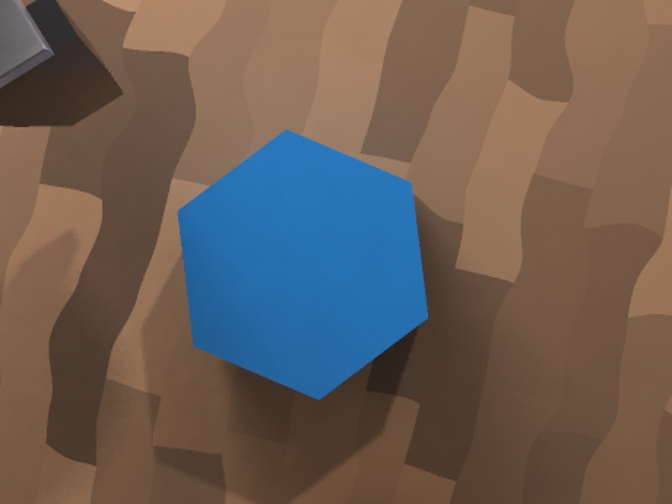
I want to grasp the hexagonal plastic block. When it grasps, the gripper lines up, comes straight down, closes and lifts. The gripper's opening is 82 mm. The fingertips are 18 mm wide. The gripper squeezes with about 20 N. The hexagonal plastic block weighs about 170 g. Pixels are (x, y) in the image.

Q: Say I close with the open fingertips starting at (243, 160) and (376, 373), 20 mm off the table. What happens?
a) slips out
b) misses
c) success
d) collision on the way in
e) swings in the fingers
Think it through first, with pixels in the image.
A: Way in: clear.
The fingers overlap it by 23 mm from their tips.
Width at the pads: 74 mm
Once gripped, the pads press on it about 5° from head-on.
Weight: about 170 g
Center of mass: (307, 264), 0 mm horizontally from the middle of where it's gripped
The pads can hold that.
Answer: c
